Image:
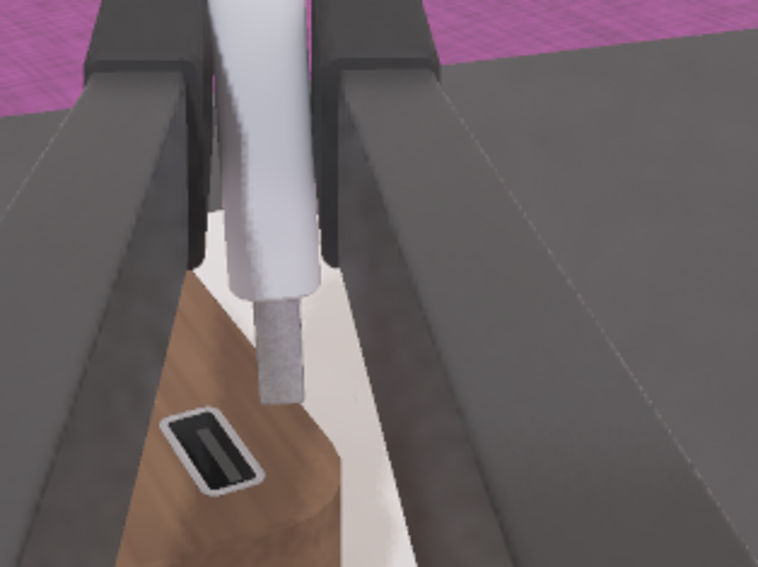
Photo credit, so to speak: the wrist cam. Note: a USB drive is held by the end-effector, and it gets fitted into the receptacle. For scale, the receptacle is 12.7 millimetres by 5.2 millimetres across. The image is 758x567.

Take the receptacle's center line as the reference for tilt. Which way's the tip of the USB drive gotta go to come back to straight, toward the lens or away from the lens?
Toward
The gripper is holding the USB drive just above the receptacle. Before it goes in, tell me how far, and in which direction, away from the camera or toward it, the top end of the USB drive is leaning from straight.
2 degrees, toward the camera
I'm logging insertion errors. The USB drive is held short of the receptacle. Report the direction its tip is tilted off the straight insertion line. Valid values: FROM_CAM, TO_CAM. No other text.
FROM_CAM
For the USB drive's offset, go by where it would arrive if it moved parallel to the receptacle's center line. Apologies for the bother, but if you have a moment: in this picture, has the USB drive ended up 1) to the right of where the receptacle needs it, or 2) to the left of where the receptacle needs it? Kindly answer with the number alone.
1
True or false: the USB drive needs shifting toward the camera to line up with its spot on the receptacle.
False
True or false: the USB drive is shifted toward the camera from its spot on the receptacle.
True
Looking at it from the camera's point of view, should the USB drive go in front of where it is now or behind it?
behind
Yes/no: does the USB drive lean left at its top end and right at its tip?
yes
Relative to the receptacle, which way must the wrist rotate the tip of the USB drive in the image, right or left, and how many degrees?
Left, 3 degrees
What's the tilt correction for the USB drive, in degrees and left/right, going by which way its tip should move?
3° left
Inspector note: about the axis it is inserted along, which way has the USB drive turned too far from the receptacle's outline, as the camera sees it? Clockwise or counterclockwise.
clockwise
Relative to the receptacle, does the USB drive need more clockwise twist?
No.
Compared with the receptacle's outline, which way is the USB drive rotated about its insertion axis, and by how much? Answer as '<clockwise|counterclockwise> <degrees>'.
clockwise 24
